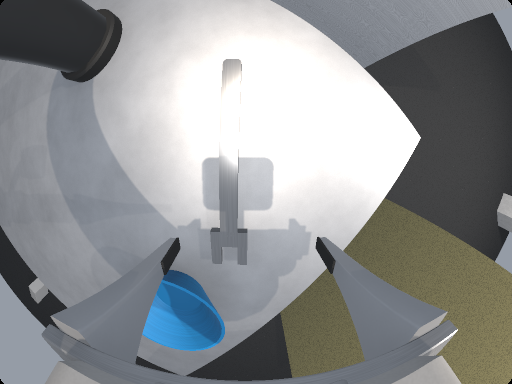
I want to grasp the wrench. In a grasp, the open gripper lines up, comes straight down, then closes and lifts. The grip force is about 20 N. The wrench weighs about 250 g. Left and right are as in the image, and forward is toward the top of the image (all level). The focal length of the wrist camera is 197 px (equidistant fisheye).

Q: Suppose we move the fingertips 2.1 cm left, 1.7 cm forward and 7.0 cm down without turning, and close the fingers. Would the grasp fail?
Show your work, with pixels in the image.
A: Open fingertips: (180, 187) and (269, 186)
Their height above the table: 0.5 cm
Way in: clear.
The fingers overlap it by 0.4 cm from their tips.
Width at the pads: 1.5 cm
Once gripped, the pads press on it head-on.
Weight: about 250 g
Center of mass: (228, 178), 0.8 cm horizontally from the middle of where it's gripped
The pads can hold that.
Answer: No.

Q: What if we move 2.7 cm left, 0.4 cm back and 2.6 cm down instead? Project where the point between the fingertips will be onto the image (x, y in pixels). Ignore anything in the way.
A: (209, 231)
